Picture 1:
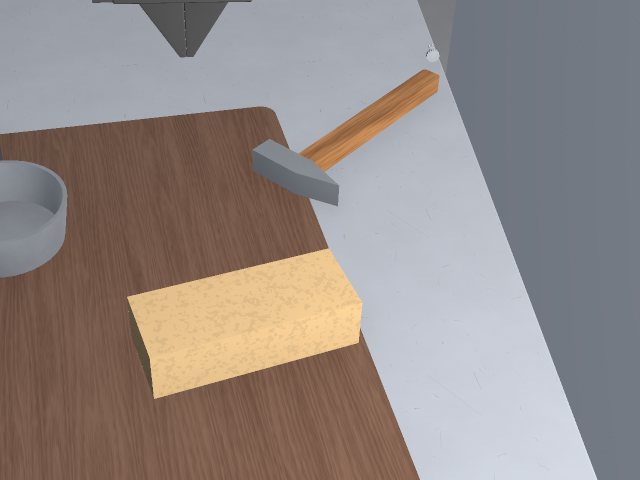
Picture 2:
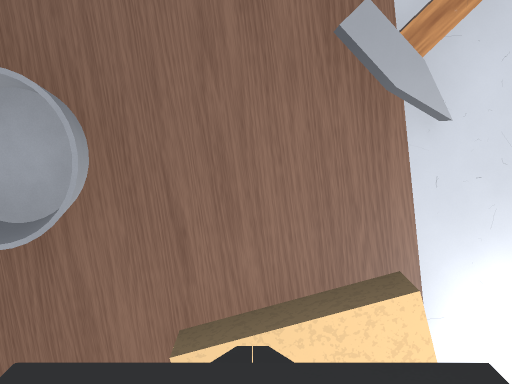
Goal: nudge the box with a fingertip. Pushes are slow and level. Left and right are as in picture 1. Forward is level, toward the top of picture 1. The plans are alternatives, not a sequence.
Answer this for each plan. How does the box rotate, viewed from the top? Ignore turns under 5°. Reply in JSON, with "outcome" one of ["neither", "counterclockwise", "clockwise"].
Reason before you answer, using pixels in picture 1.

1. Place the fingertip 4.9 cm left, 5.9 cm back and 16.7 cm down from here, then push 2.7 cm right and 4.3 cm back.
Center of mass: (245, 320)
Path: (124, 284) to (153, 325)
Looking along the push, its line passes 6.7 cm right of the center of mass.
Pushing on the right turns it counterclockwise.
Answer: {"outcome": "counterclockwise"}

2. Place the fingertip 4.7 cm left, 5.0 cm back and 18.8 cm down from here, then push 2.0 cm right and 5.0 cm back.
Center of mass: (245, 320)
Path: (131, 295) to (149, 342)
Looking along the push, its line passes 7.3 cm right of the center of mass.
Pushing on the right turns it counterclockwise.
Answer: {"outcome": "counterclockwise"}

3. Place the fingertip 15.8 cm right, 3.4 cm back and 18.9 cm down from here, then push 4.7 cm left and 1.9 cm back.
Center of mass: (245, 320)
Path: (390, 288) to (332, 303)
Looking along the push, its line passes 0.1 cm right of the center of mass.
That leaves almost no lever to turn it.
Answer: {"outcome": "neither"}
